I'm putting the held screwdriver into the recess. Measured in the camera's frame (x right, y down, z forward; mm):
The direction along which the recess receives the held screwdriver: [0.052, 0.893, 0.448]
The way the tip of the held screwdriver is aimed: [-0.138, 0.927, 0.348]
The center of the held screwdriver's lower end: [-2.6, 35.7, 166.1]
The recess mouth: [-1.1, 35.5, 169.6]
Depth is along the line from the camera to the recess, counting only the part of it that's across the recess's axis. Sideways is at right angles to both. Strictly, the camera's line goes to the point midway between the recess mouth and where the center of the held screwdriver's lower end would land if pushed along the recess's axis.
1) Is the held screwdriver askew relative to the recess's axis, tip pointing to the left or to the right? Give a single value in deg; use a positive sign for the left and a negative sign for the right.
11.2
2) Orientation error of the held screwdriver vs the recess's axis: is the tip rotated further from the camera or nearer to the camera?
Nearer
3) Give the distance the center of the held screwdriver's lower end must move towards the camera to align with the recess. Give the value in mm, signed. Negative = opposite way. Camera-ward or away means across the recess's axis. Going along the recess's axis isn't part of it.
-3.1
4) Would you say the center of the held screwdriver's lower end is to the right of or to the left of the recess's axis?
Left
